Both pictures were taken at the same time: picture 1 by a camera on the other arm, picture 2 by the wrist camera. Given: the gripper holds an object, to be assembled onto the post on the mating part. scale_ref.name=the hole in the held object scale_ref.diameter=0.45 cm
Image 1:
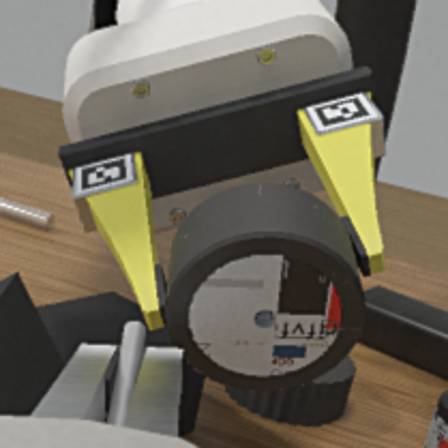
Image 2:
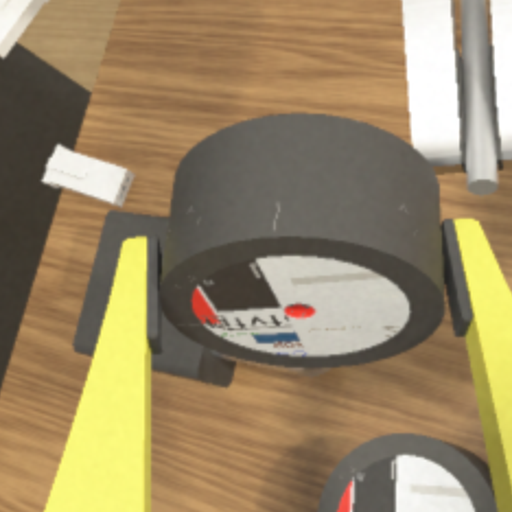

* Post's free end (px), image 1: (135, 329)
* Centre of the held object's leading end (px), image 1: (265, 319)
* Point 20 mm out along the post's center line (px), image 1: (144, 274)
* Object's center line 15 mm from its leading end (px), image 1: (261, 275)
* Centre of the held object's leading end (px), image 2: (304, 193)
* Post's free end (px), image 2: (482, 187)
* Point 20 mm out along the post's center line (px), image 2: (488, 312)
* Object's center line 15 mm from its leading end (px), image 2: (300, 281)
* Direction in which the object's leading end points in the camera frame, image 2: [0.08, -0.86, 0.51]
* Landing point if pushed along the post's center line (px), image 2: (305, 189)
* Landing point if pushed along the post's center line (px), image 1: (265, 321)
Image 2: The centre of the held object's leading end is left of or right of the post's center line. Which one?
Left
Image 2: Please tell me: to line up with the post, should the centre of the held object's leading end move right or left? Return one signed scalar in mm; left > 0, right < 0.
-25.6
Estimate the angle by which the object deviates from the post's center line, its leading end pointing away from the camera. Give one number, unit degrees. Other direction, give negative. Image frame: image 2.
1
